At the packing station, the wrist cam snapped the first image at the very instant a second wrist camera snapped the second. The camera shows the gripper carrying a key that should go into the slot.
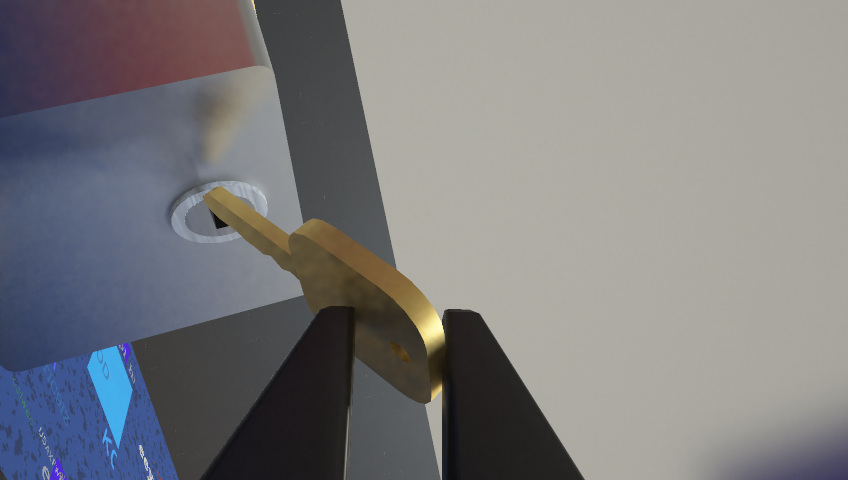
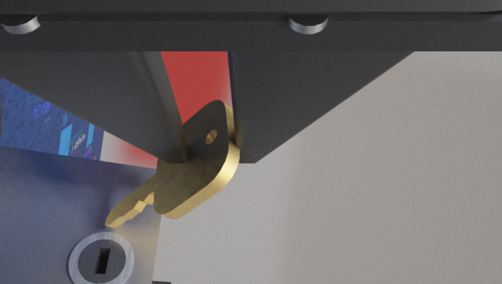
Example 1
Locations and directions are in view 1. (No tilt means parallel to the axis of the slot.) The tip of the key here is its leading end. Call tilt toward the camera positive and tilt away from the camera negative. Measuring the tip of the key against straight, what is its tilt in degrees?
-14°
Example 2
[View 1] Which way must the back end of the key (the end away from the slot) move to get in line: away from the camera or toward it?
Away from the camera
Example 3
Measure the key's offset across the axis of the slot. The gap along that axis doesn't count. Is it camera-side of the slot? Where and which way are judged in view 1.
Yes.
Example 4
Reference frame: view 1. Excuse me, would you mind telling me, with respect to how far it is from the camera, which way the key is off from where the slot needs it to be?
Too near the camera
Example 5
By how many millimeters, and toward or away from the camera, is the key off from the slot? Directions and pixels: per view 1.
10.4 mm toward the camera.
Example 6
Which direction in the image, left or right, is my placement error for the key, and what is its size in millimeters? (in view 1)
Left, 1.1 mm
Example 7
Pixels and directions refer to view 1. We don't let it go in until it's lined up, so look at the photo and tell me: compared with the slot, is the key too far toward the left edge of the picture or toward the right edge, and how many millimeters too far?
Toward the left edge, 1.1 mm
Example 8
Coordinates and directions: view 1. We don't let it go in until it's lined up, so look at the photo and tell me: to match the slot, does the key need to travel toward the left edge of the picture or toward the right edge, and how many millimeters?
Toward the right edge, 1.1 mm
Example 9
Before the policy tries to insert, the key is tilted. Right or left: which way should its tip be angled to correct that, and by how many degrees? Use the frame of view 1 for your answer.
Right, 29 degrees
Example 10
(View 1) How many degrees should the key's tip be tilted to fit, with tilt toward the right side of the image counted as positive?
29°
